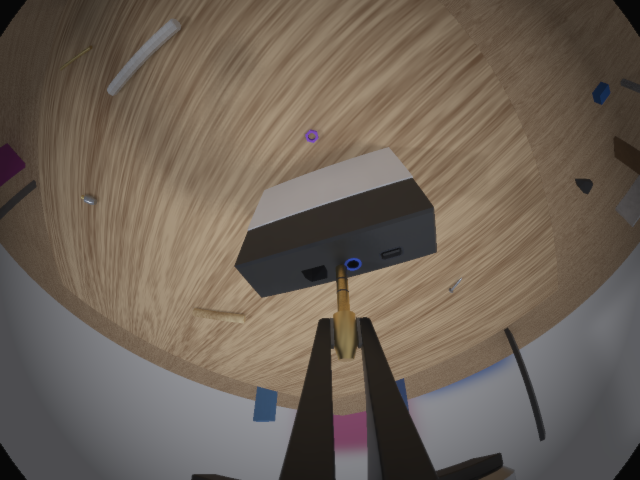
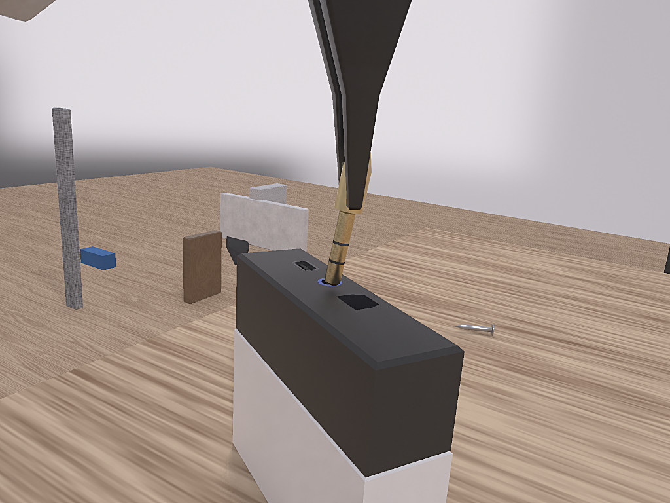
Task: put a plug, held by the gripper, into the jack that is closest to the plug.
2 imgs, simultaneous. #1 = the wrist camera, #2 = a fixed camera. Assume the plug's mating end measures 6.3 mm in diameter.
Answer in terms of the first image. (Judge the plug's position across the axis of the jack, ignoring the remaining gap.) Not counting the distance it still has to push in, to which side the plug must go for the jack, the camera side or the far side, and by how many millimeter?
To the far side, 1 mm.

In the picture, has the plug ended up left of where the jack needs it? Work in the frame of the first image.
Yes

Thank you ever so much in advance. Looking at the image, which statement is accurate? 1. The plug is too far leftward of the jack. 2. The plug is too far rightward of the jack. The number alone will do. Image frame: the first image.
1

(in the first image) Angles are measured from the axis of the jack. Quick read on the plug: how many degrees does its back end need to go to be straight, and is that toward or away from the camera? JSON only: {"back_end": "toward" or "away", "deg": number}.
{"back_end": "toward", "deg": 9}
